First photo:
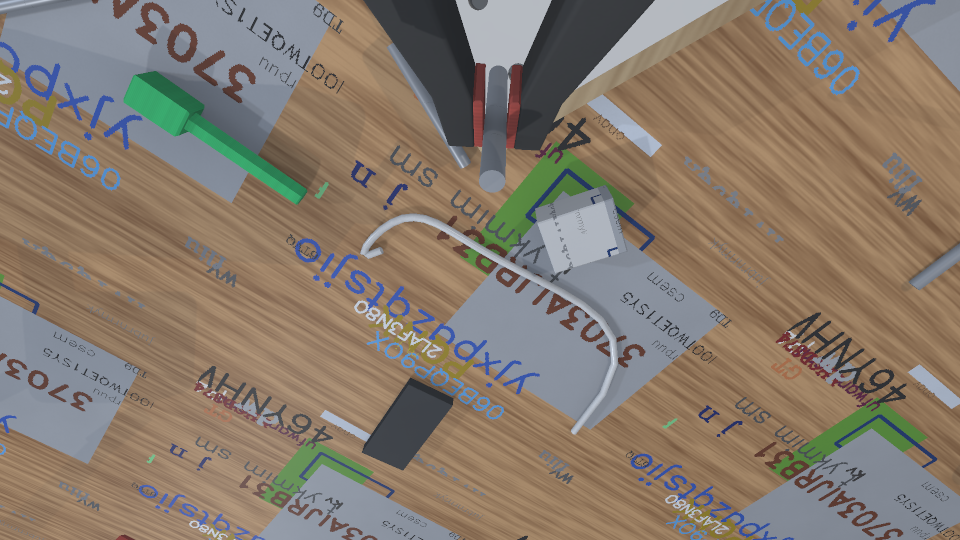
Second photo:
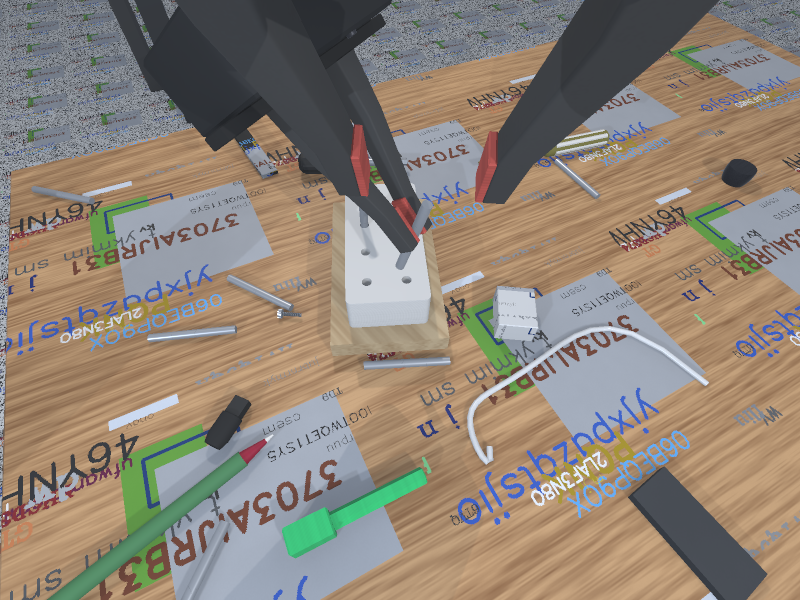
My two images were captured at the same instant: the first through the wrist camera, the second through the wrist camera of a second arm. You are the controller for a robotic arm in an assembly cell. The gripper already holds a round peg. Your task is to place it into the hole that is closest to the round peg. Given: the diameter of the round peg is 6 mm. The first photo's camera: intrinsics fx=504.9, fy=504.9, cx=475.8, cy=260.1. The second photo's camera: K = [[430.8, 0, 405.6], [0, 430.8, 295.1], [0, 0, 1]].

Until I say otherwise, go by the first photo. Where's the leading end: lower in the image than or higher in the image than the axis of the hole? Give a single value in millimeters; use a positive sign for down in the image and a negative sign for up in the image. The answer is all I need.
-2.0
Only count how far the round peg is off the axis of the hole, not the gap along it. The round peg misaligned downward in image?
No
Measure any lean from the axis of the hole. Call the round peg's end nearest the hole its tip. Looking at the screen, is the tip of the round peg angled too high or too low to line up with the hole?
Too high
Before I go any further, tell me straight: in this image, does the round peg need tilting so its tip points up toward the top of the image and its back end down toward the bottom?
No
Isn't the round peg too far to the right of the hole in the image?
No
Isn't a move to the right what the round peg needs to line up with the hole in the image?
Yes
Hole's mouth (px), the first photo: (517, 73)
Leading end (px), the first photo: (498, 74)
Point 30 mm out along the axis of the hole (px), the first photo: (520, 86)
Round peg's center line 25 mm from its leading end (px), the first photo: (496, 110)
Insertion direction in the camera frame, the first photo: [0.05, -0.46, 0.89]
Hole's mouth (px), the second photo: (406, 279)
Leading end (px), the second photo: (399, 265)
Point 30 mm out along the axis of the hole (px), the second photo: (407, 250)
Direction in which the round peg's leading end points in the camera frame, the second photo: [-0.25, 0.46, 0.85]
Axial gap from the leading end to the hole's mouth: 21.0 mm
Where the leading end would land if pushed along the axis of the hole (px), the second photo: (399, 285)
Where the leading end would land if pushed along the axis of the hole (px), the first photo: (498, 67)
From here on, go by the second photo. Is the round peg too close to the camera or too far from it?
Too close
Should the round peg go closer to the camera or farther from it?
Farther
